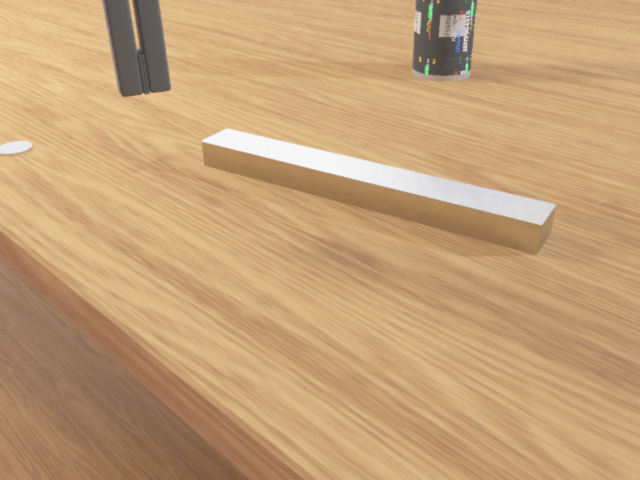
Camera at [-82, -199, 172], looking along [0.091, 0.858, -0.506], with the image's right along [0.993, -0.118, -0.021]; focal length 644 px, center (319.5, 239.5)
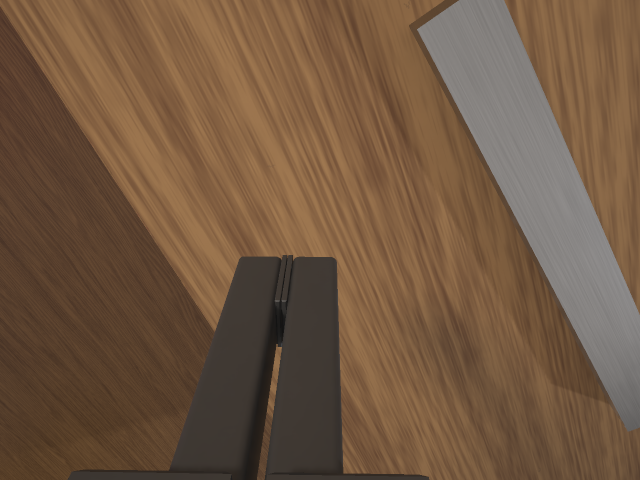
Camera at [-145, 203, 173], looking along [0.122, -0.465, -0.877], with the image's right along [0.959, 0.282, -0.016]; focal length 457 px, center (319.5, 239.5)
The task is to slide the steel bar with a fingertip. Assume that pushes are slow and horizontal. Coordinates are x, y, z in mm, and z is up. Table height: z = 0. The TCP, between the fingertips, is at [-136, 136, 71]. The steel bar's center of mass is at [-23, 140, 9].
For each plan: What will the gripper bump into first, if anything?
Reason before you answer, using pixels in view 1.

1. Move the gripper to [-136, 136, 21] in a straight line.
Path of the gripper's tip: [145, 90] to [159, 180]
Height above the table: 71 mm to 21 mm
Nothing is in the way.
Answer: Nothing
